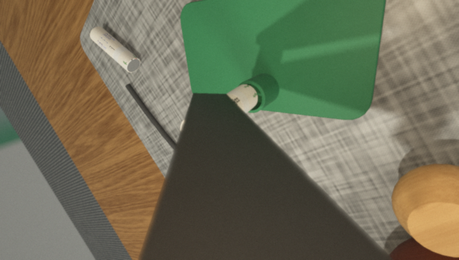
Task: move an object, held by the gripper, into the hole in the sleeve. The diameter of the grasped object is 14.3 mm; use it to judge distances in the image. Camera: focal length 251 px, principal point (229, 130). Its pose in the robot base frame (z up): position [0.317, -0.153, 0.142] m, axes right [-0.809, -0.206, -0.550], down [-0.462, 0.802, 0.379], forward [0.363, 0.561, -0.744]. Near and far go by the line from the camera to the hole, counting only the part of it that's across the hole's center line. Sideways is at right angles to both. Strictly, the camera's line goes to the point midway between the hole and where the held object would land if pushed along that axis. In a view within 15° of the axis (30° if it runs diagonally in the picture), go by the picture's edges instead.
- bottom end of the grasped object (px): (246, 96)
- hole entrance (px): (249, 97)
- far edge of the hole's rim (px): (239, 102)
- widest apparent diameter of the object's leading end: 26 px
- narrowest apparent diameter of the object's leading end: 22 px
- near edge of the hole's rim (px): (260, 91)
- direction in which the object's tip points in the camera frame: [0.48, -0.41, 0.78]
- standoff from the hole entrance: 0.7 mm
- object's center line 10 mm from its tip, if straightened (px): (236, 102)
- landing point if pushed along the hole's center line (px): (246, 96)
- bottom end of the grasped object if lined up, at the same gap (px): (249, 97)

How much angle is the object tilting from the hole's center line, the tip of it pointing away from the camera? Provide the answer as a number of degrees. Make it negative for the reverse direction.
4

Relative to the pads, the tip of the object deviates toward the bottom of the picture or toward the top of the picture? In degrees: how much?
0°

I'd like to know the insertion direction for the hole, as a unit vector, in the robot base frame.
[0.00, 0.00, -1.00]

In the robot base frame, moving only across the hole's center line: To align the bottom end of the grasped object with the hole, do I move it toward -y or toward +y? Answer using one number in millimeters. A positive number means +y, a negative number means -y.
-0.2

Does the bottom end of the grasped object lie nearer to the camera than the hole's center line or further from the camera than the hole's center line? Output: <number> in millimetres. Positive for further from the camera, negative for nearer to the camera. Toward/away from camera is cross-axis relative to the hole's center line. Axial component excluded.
1.3

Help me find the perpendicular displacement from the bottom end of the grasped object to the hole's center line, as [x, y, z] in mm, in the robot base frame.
[-1.8, -0.2, 0.0]
